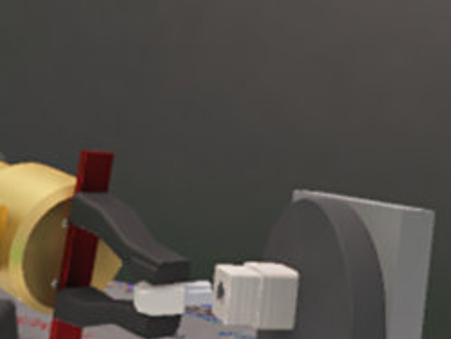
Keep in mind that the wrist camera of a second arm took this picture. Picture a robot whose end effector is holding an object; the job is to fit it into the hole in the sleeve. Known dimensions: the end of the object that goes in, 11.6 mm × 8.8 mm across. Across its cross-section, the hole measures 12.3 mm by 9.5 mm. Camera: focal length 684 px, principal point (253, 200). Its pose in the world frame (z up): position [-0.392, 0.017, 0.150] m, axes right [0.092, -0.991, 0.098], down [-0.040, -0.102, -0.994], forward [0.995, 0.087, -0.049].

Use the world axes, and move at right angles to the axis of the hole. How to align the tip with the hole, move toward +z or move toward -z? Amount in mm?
0 mm
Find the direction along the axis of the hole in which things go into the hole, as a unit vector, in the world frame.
[0.41, -0.91, 0.00]
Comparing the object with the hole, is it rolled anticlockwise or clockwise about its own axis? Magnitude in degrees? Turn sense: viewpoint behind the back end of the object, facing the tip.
Hard to tell from this view: probably between 24.0° clockwise and 12.0° anticlockwise. I'd look again from closer, or from another side.
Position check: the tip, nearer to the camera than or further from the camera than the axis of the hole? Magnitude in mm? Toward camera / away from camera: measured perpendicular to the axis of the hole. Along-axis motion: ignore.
Can't tell exactly from this view: probably between 5 mm nearer and 8 mm further. I'd look again from closer, or from another side.
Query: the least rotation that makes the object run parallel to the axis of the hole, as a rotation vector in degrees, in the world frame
[4, 2, -3]
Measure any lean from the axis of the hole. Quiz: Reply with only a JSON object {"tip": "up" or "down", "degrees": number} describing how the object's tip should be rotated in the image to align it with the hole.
{"tip": "down", "degrees": 4.7}
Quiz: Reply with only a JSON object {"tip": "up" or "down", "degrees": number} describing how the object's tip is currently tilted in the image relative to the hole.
{"tip": "up", "degrees": 4.7}
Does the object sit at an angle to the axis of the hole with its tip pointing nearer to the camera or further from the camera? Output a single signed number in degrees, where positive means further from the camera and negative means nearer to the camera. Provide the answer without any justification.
2.5
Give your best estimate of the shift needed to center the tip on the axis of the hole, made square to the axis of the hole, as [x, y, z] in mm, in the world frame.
[-0.1, 0.0, 0.2]
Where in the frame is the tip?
(209, 293)
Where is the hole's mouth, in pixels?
(220, 293)
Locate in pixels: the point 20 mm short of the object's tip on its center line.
(170, 296)
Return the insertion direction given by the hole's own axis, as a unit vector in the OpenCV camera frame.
[0.94, 0.08, 0.33]
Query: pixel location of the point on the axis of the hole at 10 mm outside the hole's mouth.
(201, 293)
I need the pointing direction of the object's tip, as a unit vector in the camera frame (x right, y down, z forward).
[0.93, 0.00, 0.38]
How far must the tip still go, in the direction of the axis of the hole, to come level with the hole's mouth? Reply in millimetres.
6 mm
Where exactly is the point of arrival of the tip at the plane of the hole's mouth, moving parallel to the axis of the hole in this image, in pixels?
(220, 294)
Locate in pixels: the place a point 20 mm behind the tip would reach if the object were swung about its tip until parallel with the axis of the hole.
(170, 292)
